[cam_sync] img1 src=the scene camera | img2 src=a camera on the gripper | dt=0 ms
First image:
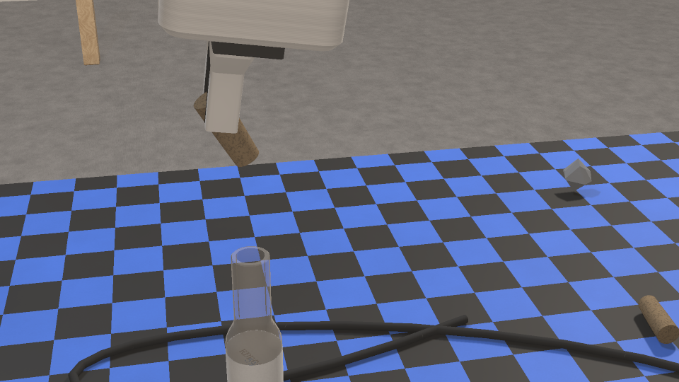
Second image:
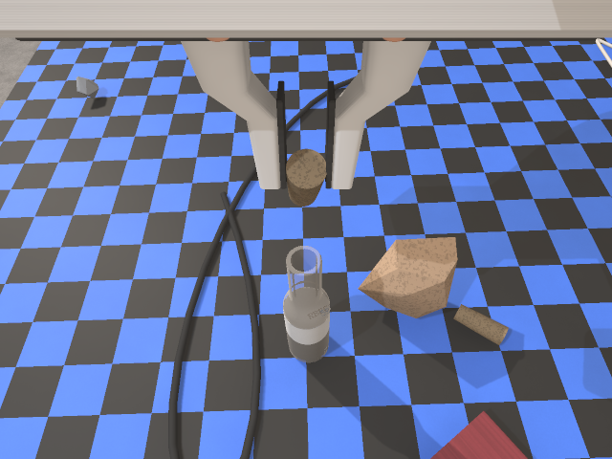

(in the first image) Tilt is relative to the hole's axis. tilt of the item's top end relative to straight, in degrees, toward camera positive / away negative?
+6°
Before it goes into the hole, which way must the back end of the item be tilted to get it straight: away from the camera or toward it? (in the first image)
The back end must be tilted 6° away from the camera.
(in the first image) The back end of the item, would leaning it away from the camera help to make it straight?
Yes
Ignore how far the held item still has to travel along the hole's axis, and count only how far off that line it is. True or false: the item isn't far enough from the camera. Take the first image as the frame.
True
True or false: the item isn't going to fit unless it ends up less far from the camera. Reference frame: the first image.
False
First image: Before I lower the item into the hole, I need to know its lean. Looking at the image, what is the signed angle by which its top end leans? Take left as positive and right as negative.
27°
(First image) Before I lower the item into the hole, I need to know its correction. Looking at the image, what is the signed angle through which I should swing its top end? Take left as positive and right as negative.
-27°
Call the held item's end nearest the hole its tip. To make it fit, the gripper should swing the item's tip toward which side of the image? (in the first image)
Left
